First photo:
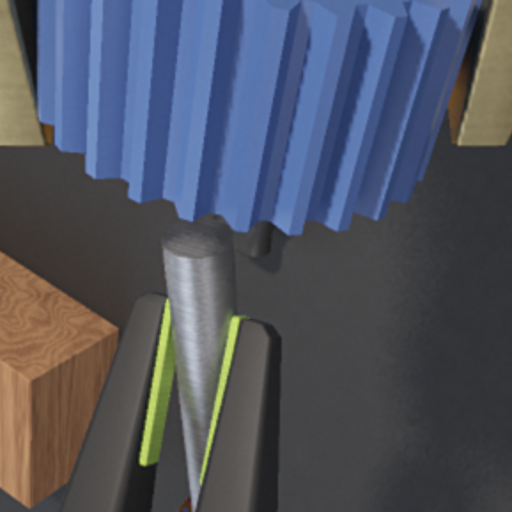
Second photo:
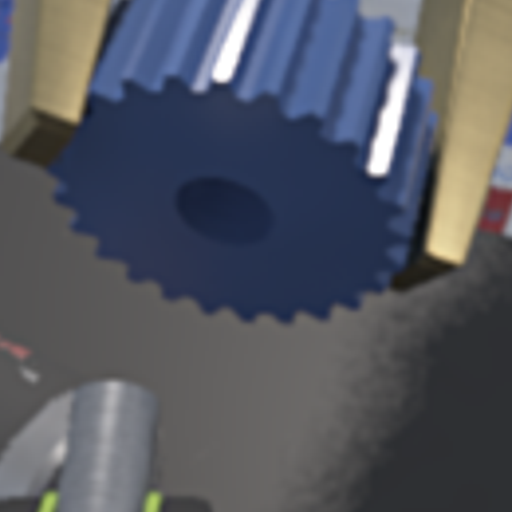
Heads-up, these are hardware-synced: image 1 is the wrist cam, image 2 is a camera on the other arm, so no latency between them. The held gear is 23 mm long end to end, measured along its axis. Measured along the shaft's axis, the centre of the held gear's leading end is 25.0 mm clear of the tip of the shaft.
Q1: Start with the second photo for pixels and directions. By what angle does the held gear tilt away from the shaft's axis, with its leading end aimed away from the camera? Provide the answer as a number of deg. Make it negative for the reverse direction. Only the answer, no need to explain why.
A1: -3
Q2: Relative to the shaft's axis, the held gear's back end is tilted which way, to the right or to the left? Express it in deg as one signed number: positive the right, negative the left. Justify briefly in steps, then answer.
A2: Leading end at (224, 212)
20 mm back along its center line: (260, 109)
If it were straight, that would be at (234, 99)
The difference has a component of 27.0 px to the right
At about 6.9 px/mm, that's 27.0 / 6.9 = 3.9 mm
Its back end leans asin(3.9 / 20) = 11° that way, so its leading end points to the left
So: 11
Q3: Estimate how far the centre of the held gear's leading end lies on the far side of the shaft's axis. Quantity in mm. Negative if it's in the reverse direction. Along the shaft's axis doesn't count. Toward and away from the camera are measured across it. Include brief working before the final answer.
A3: The second photo: leading end at (224, 212), shaft at (116, 402)
The first photo: leading end at (235, 116), shaft at (197, 237)
Let g be the gap along the axis, d the offset away from the second photo's camera, and s the offset to the right in the second photo
s ≈ 11.4 mm
In the second photo it looks 27.2 mm out along the axis: 0.89 g - 0.45 d + 0.02 s = 27.2
In the first photo it looks 14.1 mm out along the axis: 0.86 g + 0.47 d - 0.21 s = 14.1
Solving: g = 25.0 mm, d = -10.6 mm
So: -10.6
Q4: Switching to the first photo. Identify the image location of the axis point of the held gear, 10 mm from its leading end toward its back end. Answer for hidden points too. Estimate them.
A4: (249, 34)
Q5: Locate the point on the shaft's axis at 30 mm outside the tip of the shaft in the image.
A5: (181, 30)
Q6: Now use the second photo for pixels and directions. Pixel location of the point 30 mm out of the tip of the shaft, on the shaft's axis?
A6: (141, 215)
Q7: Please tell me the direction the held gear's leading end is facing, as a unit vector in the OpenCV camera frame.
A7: [-0.22, 0.76, -0.61]
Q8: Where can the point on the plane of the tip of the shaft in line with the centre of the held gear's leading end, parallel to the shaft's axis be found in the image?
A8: (209, 374)
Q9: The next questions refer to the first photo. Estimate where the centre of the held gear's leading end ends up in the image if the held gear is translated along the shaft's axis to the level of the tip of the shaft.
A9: (242, 287)
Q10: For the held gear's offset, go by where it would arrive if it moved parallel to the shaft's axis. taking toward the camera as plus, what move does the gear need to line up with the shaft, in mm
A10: -14.0 mm
